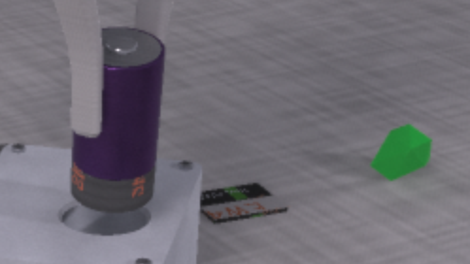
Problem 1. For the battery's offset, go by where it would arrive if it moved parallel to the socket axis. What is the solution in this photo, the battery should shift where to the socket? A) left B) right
A

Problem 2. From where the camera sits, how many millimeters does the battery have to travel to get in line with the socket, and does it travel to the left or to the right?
2.1 mm, to the left

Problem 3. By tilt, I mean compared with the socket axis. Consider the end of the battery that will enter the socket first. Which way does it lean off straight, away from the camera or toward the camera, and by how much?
Away from the camera, 9°

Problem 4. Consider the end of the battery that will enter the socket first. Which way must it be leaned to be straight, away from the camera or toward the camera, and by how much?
Toward the camera, 9°

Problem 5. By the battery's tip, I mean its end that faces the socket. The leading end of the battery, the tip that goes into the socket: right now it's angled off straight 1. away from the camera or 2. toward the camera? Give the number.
1

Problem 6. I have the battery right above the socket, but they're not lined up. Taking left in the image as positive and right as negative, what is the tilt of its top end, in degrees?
-2°

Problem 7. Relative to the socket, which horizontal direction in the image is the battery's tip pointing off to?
Left
